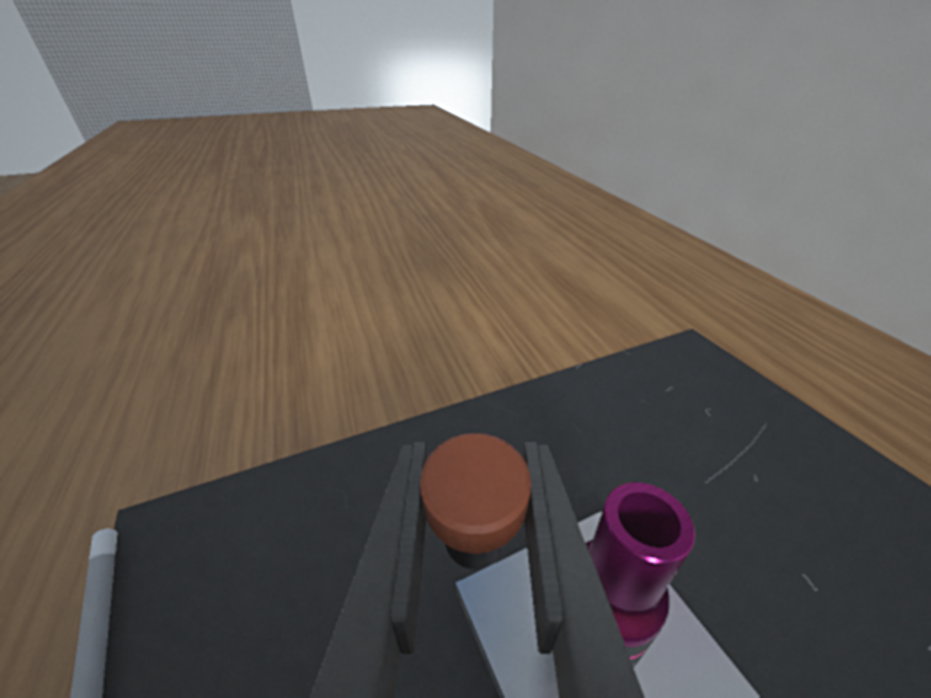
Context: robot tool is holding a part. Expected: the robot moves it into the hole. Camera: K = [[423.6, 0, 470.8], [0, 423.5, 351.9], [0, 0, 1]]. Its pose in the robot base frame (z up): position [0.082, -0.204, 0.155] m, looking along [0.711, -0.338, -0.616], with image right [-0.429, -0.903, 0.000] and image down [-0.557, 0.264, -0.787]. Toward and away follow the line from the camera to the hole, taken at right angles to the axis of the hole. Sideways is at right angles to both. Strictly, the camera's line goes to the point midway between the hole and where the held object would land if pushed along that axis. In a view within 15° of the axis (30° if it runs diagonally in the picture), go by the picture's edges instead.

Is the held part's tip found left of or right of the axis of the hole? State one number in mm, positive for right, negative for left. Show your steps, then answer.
Lower end at (474, 537), hole at (648, 518)
Gap along the axis ≈ 3.5 mm
Pushed straight in, it lands at (474, 545)
Its miss has a component of 163.1 px left
Scale that way ≈ 4.27 px/mm
Offset = 163.1 / 4.27 = 38.2 mm
So: -38.2
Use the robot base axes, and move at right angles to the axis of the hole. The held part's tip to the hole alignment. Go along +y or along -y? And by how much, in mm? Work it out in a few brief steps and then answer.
Move right ≈ 38.2 mm, along [-0.74, -0.67, 0.00]
Move farther from the camera ≈ 23.4 mm, along [0.67, -0.74, 0.00]
y: 38.2 × -0.67 + 23.4 × -0.74 = -42.9 mm
So: -y, 42.9 mm
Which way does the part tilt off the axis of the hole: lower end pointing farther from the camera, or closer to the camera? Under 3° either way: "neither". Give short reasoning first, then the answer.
Lower end at (474, 537)
20 mm back along its center line: (475, 496)
If it were straight, that would be at (475, 487)
The difference has a component of 8.1 px closer to the camera
At about 4.37 px/mm, that's 8.1 / 4.37 = 1.9 mm
Its top leans asin(1.9 / 20) = 5° that way, so its lower end points farther from the camera
So: Farther
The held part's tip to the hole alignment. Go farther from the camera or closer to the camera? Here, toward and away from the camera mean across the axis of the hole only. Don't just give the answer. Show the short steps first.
Lower end at (474, 537), hole at (648, 518)
Gap along the axis ≈ 3.5 mm
Pushed straight in, it lands at (474, 545)
Its miss has a component of 85.7 px closer to the camera
Scale that way ≈ 3.67 px/mm
Offset = 85.7 / 3.67 = 23.4 mm
So: Farther
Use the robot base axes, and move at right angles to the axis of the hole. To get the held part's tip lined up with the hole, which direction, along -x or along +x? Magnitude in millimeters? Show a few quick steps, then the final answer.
Move right ≈ 38.2 mm, along [-0.74, -0.67, 0.00]
Move farther from the camera ≈ 23.4 mm, along [0.67, -0.74, 0.00]
x: 38.2 × -0.74 + 23.4 × 0.67 = -12.6 mm
So: -x, 12.6 mm
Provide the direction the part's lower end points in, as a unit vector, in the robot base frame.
[0.09, -0.04, -0.99]
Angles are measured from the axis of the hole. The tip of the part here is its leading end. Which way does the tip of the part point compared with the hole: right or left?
Left
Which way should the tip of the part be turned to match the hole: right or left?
Right
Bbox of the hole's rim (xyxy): [617, 492, 681, 548]
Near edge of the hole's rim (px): (646, 545)
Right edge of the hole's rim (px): (681, 529)
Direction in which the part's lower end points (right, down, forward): [0.00, 0.72, 0.69]
